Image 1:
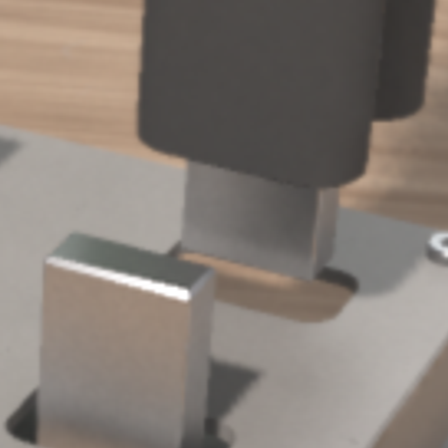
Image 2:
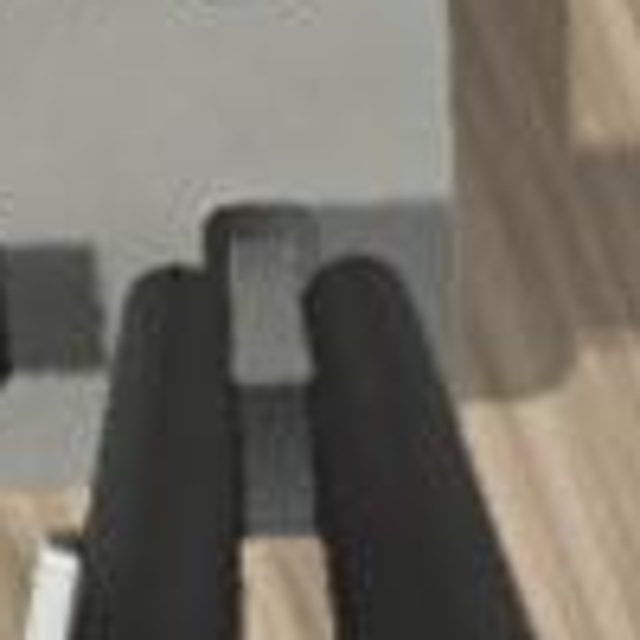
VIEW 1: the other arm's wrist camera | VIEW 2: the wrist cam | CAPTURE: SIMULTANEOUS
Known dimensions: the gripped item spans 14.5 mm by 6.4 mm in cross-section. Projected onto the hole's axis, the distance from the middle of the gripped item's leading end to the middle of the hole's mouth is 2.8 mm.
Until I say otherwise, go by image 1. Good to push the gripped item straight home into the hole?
Yes. It's lined up and straight, so guide it straight in.
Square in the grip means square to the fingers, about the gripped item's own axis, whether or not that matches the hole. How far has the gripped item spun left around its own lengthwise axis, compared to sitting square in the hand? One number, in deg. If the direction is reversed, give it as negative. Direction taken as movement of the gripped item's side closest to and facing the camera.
0
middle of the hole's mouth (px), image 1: (254, 279)
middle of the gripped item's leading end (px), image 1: (256, 255)
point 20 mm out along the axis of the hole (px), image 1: (269, 101)
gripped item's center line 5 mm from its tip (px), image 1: (260, 211)
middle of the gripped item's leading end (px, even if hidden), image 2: (264, 304)
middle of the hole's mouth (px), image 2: (263, 295)
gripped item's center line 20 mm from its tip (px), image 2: (270, 379)
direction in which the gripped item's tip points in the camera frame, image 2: [0.09, -0.21, 0.97]
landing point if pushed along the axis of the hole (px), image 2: (263, 295)
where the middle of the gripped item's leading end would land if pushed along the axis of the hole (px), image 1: (254, 279)
